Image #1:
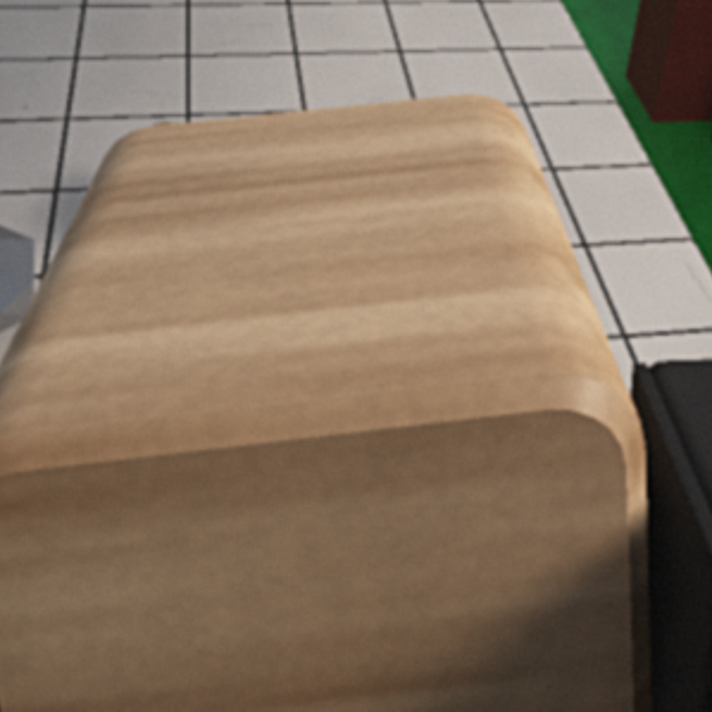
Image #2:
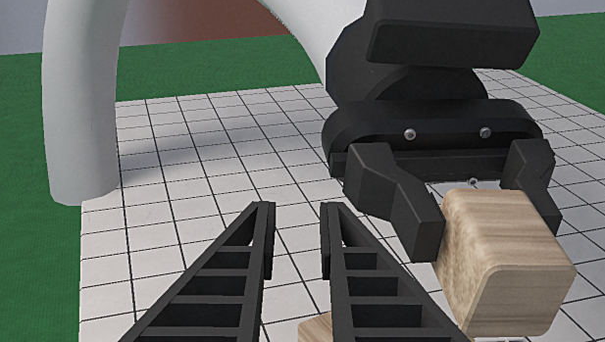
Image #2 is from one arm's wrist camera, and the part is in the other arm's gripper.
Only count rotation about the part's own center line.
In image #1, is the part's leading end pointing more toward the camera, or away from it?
away

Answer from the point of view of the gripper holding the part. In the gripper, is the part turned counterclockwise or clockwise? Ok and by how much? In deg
5 degrees counterclockwise

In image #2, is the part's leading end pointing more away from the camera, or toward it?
toward

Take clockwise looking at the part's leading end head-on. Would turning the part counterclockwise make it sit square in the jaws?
yes

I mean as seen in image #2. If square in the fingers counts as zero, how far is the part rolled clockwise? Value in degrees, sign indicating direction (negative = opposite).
+5
